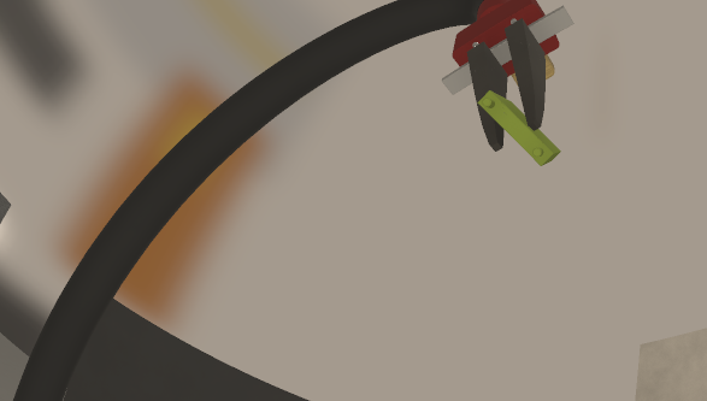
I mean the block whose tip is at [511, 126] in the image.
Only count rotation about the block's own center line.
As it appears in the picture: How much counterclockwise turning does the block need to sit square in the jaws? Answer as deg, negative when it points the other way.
-17
